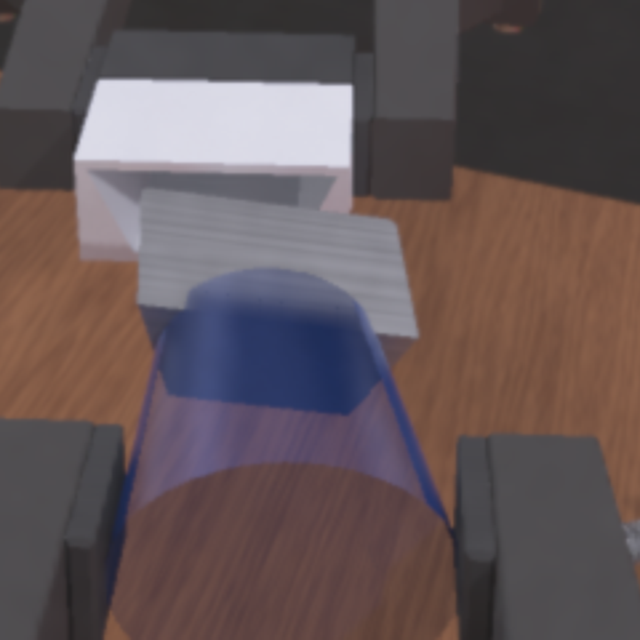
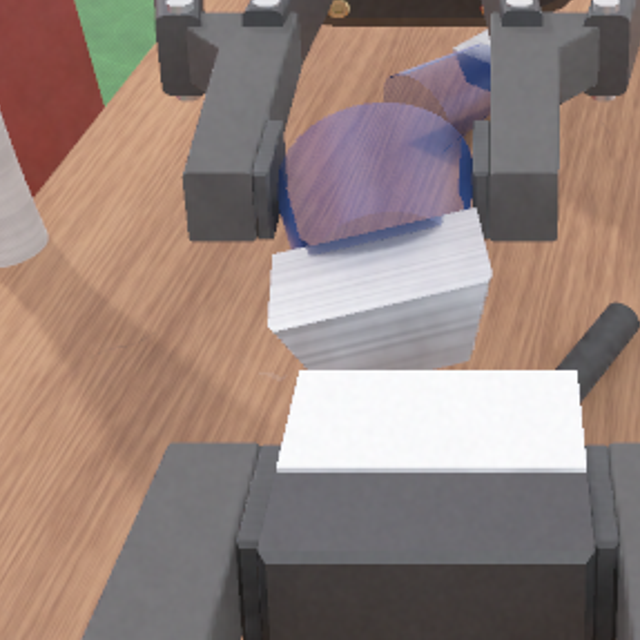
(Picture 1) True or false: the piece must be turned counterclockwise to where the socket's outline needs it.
True

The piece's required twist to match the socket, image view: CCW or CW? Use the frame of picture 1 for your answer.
CCW

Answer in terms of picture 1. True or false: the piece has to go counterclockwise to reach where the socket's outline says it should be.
True.

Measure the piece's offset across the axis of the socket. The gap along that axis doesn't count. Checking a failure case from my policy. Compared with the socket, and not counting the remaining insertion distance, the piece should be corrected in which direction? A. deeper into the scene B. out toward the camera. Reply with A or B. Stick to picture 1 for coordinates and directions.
A

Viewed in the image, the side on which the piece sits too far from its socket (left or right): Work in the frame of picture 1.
Right

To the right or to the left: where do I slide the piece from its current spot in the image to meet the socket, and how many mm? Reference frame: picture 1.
To the left, 5.6 mm

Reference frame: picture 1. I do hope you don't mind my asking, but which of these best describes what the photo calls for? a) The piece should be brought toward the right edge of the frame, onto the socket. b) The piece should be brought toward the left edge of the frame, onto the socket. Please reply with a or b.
b

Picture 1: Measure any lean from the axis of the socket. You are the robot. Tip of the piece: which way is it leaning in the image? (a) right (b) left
b

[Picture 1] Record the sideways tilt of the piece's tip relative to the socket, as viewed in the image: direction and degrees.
Left, 6.5°

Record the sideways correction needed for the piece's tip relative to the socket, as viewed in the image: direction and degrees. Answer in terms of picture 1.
Right, 6.5°
